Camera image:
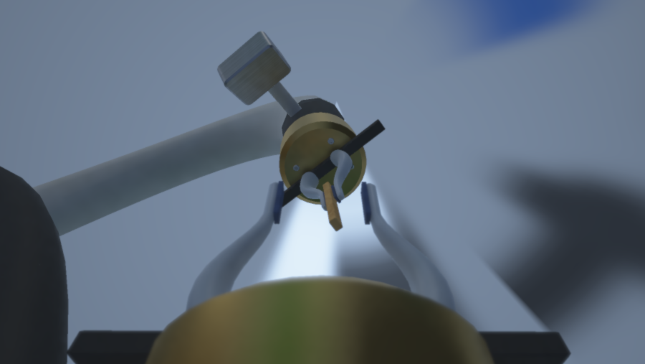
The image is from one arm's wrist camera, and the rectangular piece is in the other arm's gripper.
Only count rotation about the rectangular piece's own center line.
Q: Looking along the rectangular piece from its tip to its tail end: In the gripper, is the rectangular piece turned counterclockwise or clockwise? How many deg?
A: clockwise, 3°
